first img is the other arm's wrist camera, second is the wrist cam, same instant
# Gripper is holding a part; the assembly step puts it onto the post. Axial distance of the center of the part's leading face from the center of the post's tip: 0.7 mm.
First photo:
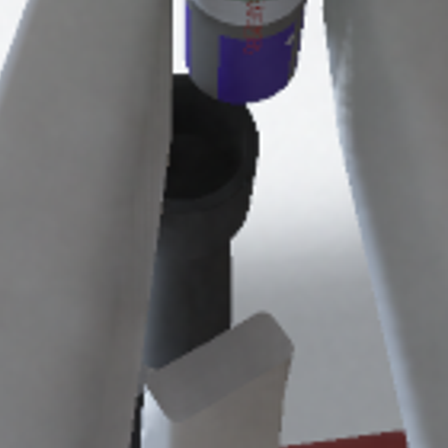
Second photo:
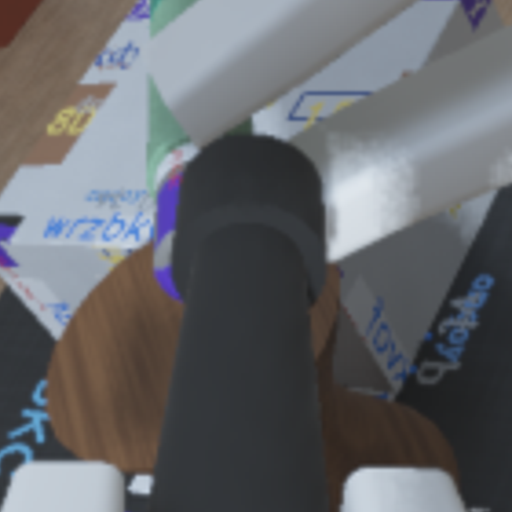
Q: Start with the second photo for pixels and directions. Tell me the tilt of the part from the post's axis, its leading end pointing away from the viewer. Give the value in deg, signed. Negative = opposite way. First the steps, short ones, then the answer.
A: Leading end at (251,194)
50 mm back along its center line: (239,492)
If it were straight, that would be at (277,484)
The difference has a component of 6.3 px away from the viewer
At about 8.3 px/mm, that's 6.3 / 8.3 = 0.8 mm
Its rear end leans asin(0.8 / 50) = 1° that way, so its leading end points toward the viewer
Answer: -1
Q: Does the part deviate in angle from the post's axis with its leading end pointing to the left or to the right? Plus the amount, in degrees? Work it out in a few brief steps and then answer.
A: Leading end at (251,194)
50 mm back along its center line: (239,492)
If it were straight, that would be at (277,484)
The difference has a component of 39.0 px to the left
At about 11.33 px/mm, that's 39.0 / 11.33 = 3.4 mm
Its rear end leans asin(3.4 / 50) = 4° that way, so its leading end points to the right
Answer: Right, 4°
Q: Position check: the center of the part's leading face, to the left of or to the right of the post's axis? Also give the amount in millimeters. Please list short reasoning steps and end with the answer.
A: Leading end at (251,194), post at (206,268)
Gap along the axis ≈ 0.7 mm
Pushed straight on, it lands at (250,191)
Its miss has a component of 49.5 px to the right
Scale that way ≈ 8.42 px/mm
Offset = 49.5 / 8.42 = 5.9 mm
Answer: Right, 5.9 mm
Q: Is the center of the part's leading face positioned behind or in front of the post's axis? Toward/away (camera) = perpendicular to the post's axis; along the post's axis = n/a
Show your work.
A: The second photo: leading end at (251,194), post at (206,268)
The first photo: leading end at (181,141), post at (241,59)
Let g be the gap along the axis, d the offset away from the second photo's camera, and s the offset to the right in the second photo
s ≈ 5.9 mm
In the second photo it looks -8.5 mm out along the axis: 0.55 g + 0.83 d - 0.03 s = -8.5
In the first photo it looks 9.3 mm out along the axis: 0.53 g - 0.45 d + 0.72 s = 9.3
Solving: g = 0.7 mm, d = -10.5 mm
Answer: In front
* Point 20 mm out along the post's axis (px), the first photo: (235,143)
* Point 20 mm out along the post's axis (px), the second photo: (210,368)
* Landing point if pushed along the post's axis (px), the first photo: (181,138)
